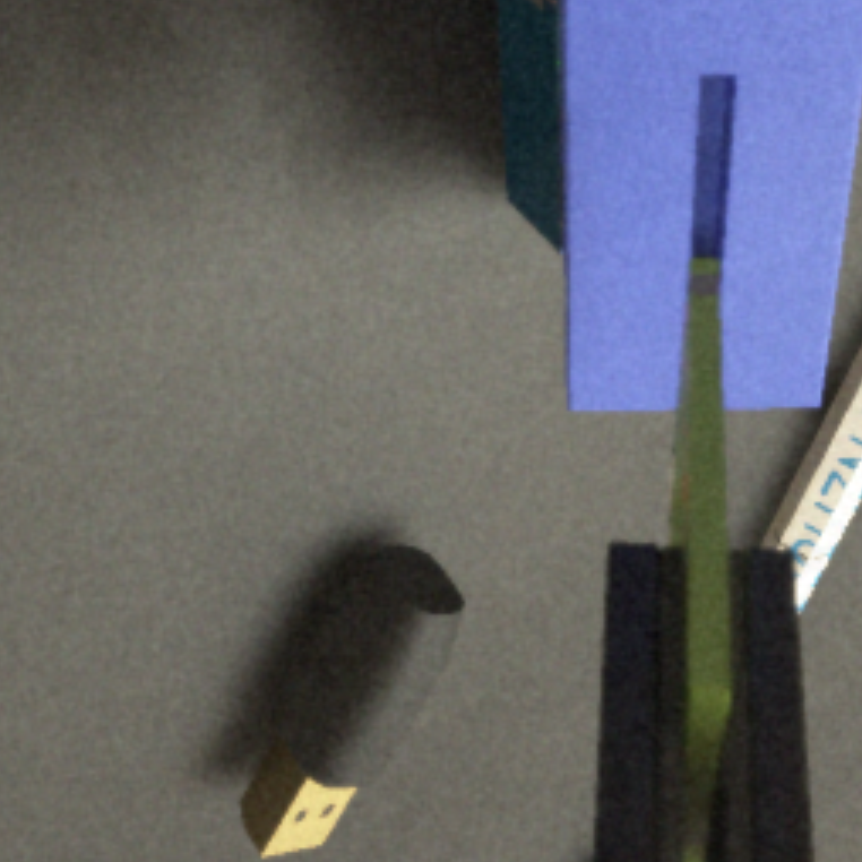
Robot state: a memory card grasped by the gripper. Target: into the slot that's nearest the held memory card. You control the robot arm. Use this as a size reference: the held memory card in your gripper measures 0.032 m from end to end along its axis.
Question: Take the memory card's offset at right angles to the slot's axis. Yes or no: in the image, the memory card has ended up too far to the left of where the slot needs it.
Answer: Yes
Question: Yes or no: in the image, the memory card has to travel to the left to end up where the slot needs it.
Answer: No
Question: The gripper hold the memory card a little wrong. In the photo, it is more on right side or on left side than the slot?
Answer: Left side
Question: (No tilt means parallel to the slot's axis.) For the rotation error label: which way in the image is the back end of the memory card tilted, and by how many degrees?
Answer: Left, 3°
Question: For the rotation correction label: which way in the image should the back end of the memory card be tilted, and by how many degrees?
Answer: Right, 3°
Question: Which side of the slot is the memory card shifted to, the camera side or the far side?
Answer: The far side, 7 mm.
